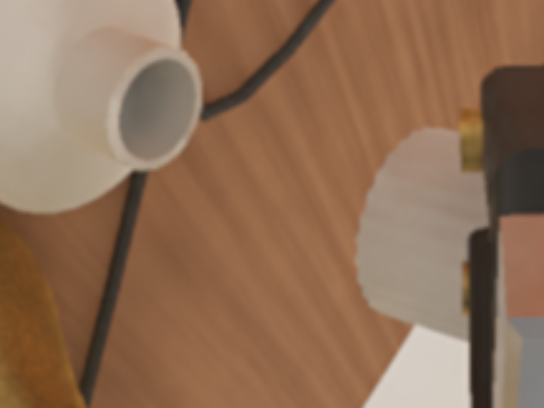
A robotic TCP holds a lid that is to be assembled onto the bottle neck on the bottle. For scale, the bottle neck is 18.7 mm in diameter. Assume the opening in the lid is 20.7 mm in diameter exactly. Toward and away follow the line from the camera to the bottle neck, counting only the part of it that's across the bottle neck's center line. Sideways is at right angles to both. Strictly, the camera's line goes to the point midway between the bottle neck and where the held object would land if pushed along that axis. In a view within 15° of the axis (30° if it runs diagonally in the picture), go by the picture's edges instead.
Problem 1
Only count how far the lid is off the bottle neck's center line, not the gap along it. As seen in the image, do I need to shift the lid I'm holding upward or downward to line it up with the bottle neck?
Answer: upward
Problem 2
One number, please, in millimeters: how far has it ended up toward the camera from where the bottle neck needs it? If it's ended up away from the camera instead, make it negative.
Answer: -6.3 mm
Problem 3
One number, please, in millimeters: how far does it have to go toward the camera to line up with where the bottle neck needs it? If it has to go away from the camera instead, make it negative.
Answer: +6.3 mm
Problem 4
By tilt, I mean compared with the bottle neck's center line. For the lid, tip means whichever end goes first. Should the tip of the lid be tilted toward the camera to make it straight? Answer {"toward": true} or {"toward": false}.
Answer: {"toward": true}
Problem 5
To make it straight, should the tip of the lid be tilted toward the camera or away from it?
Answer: The tip should be tilted 5° toward the camera.
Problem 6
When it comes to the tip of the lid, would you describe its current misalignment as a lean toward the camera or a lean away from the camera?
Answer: Away
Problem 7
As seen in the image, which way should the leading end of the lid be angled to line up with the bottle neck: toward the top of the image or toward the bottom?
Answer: top
